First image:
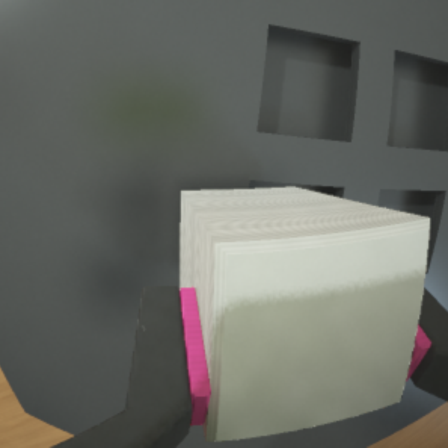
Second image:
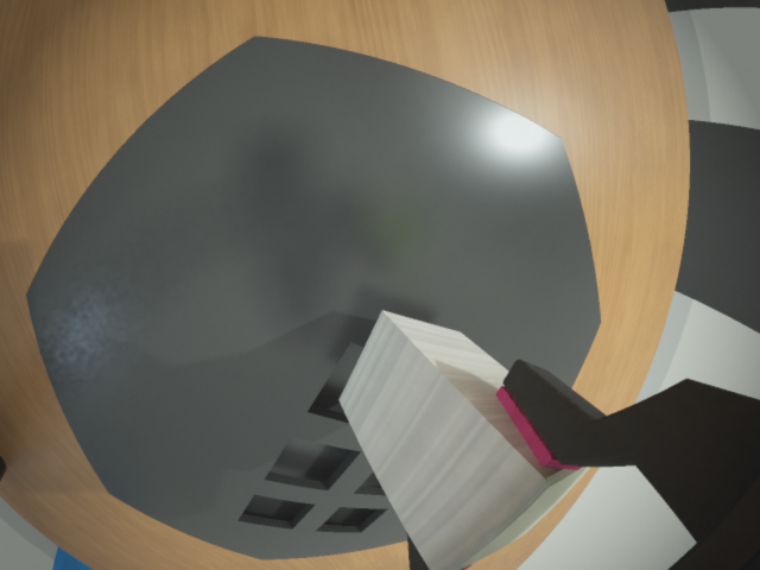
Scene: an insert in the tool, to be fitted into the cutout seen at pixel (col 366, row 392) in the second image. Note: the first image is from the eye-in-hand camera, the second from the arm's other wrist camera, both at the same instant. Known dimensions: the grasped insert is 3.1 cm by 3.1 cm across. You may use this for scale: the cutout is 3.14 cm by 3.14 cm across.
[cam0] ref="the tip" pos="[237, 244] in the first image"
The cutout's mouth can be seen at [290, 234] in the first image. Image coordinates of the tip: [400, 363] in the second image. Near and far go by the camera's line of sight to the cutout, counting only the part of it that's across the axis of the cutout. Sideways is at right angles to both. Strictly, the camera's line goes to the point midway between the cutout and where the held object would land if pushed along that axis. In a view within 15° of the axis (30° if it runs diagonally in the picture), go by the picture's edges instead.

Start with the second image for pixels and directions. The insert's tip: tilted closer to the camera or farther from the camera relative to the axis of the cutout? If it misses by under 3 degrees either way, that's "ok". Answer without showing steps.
closer
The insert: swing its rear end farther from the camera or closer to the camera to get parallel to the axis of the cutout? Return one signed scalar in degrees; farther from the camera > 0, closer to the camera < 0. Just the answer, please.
-4
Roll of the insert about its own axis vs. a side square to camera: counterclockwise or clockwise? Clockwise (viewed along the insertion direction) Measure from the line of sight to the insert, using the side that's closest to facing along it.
counterclockwise
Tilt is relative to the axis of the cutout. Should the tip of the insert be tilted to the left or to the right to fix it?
The tip should be tilted to the right.
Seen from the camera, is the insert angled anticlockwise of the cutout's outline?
Yes
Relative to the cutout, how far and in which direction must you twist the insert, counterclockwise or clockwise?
Twist it 7° clockwise.
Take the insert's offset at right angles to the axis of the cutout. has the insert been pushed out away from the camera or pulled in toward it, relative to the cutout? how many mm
pulled in toward the camera, 11.6 mm
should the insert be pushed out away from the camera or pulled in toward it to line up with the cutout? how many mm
pushed out away from the camera, 11.6 mm
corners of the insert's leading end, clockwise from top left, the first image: [185, 194], [288, 190], [284, 288], [183, 295]
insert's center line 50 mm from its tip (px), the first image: [306, 320]
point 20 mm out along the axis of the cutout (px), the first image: [317, 257]
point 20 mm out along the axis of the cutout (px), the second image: [384, 432]
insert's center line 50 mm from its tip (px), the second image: [506, 489]
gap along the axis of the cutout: 8.2 mm
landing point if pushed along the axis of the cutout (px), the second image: [391, 350]
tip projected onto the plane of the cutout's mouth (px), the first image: [231, 235]
